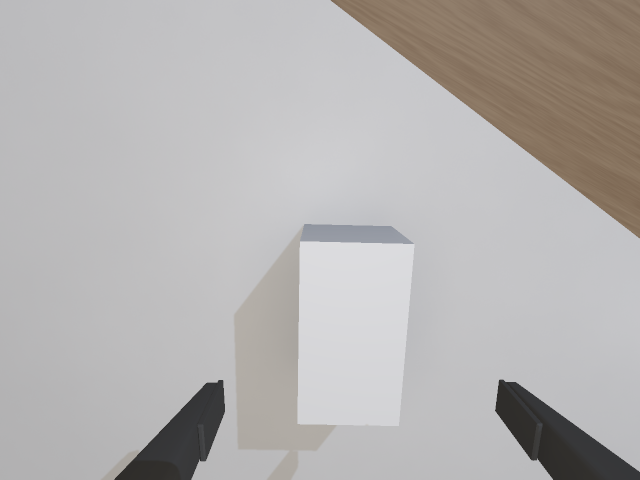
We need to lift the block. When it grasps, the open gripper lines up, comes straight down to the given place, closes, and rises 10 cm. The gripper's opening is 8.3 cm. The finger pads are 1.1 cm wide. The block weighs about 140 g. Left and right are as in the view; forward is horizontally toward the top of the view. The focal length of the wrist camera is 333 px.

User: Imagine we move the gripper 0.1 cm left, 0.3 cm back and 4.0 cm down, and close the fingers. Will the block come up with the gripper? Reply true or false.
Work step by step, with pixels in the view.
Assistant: Open fingertips: [248, 338] and [443, 338]
Their height above the table: 3.9 cm
Way in: clear.
The fingers overlap it by 0.3 cm from their tips.
Width at the pads: 4.4 cm
Once gripped, the pads press on it head-on.
Weight: about 140 g
Center of mass: [348, 317], 0.2 cm horizontally from the middle of where it's gripped
The pads can hold that.
Answer: true

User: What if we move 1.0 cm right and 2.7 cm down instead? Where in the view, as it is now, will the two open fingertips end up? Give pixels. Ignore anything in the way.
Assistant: [269, 348] and [484, 348]

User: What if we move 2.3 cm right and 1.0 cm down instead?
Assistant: [301, 375] and [549, 375]

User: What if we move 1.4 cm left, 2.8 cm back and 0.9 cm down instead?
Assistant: [197, 450] and [435, 449]

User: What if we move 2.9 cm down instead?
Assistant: [244, 346] and [457, 346]
